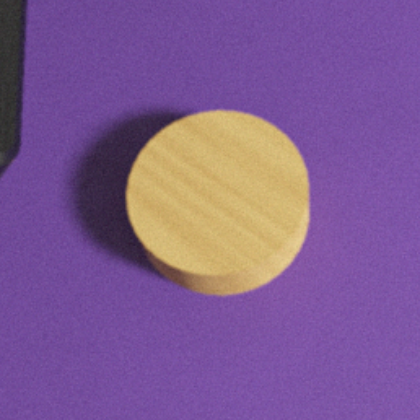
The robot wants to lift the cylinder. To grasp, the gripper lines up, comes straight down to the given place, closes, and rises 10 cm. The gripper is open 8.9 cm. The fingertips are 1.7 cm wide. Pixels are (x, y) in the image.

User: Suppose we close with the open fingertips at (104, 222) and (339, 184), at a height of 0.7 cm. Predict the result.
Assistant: It's held firmly, and lifts cleanly.
